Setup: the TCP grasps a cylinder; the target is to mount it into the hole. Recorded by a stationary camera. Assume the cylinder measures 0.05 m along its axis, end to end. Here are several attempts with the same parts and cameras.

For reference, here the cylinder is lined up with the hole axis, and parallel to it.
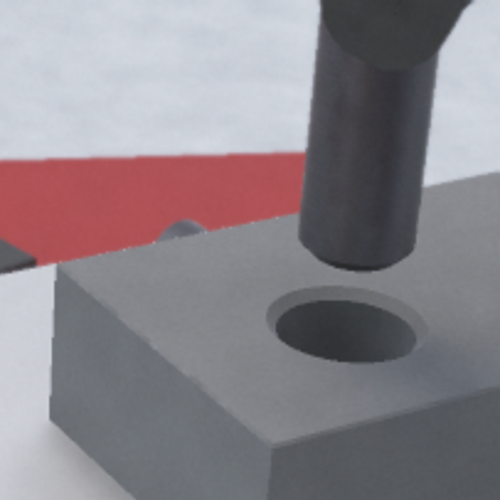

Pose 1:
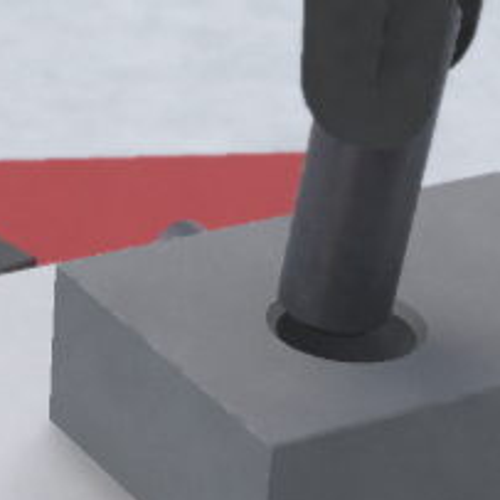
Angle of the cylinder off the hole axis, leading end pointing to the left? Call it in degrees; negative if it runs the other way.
5
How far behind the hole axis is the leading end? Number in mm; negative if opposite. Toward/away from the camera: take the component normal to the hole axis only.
0
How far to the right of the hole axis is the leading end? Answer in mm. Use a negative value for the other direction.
-2
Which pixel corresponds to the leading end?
(331, 314)
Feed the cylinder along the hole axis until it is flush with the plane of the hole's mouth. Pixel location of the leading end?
(330, 321)
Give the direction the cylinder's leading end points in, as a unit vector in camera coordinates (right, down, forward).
[-0.18, 0.80, 0.57]
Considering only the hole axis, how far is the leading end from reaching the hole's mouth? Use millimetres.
1 mm

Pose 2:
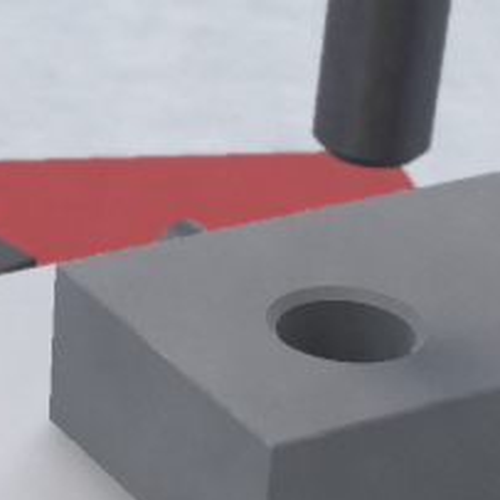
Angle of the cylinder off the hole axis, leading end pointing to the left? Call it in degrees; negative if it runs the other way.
1
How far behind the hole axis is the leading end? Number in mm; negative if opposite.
2
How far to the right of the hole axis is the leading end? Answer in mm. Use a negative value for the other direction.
0
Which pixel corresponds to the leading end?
(369, 151)
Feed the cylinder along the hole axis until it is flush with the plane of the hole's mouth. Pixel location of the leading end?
(350, 316)
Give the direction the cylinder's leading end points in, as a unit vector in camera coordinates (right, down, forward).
[-0.11, 0.85, 0.51]
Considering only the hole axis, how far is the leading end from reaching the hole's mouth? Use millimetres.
26 mm

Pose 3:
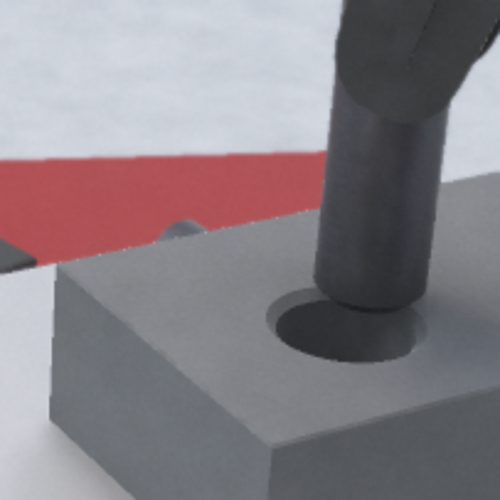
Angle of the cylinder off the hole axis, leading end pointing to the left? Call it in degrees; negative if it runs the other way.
0
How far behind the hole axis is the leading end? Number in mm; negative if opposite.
10
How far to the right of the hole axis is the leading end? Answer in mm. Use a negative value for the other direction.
3
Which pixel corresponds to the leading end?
(368, 293)
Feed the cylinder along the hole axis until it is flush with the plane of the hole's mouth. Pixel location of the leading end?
(368, 294)
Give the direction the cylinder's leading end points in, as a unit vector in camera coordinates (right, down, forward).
[-0.09, 0.83, 0.55]
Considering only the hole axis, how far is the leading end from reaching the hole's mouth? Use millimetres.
0 mm

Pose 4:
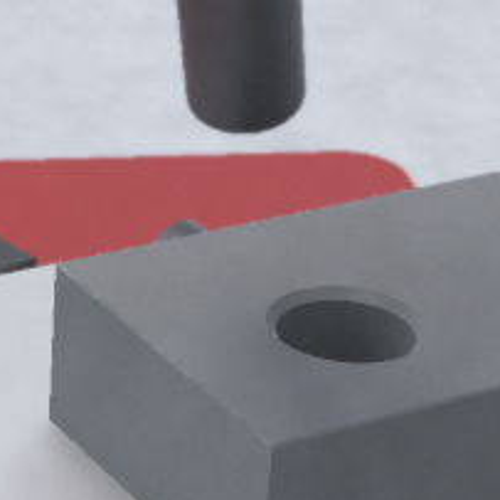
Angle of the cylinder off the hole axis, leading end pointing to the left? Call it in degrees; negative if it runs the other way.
-6
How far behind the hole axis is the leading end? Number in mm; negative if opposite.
4
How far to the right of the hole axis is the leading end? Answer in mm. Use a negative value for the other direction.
-17
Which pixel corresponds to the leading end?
(246, 101)
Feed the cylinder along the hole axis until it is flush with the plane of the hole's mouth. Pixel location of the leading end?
(229, 299)
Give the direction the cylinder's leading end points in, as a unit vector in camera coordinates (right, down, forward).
[0.04, 0.57, 0.82]
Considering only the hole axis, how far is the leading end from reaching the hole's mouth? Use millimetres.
31 mm

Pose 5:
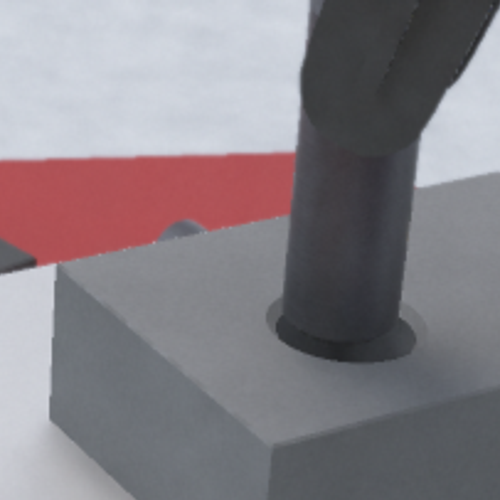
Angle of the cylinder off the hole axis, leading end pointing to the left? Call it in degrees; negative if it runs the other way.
0
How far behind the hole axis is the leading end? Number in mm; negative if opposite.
-4
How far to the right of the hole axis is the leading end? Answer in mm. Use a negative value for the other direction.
-1
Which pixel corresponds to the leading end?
(338, 322)
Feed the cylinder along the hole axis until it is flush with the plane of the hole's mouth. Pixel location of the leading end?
(337, 336)
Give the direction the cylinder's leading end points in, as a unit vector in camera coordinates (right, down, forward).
[-0.08, 0.79, 0.60]
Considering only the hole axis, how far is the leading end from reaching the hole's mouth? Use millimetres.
2 mm

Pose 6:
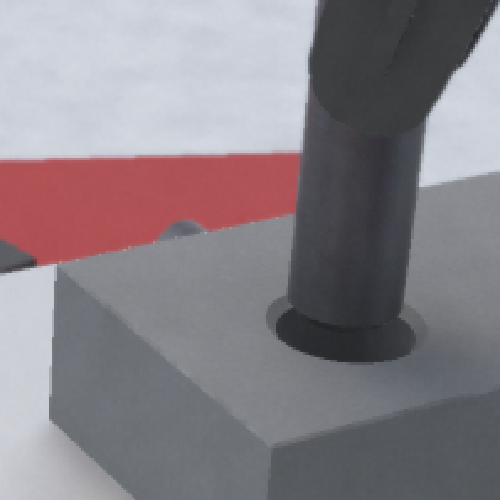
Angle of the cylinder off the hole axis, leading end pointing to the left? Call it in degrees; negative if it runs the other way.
0
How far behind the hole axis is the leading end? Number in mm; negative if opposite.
-1
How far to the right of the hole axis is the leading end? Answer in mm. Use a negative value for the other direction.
-1
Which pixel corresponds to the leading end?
(343, 311)
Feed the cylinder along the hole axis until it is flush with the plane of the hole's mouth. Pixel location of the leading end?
(341, 327)
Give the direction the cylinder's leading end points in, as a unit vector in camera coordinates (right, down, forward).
[-0.09, 0.83, 0.55]
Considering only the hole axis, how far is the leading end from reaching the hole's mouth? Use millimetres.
2 mm

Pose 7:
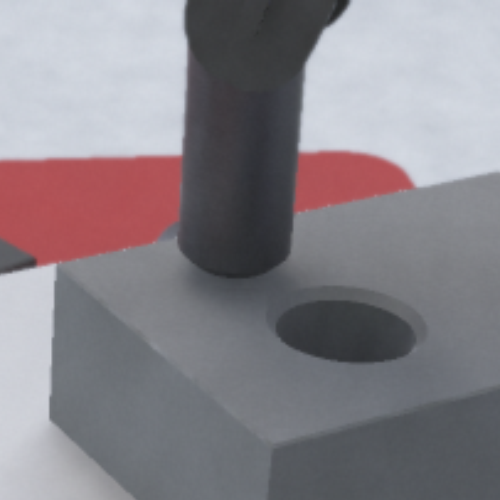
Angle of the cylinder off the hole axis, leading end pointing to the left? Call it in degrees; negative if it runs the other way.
-1
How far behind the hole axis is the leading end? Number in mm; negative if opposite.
12
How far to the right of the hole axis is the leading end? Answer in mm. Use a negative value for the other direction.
-17
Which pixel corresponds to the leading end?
(233, 256)
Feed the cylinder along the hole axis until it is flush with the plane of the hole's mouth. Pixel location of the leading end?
(232, 275)
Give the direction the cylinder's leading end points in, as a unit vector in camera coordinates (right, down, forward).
[-0.07, 0.80, 0.59]
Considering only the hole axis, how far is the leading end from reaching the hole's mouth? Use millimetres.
3 mm
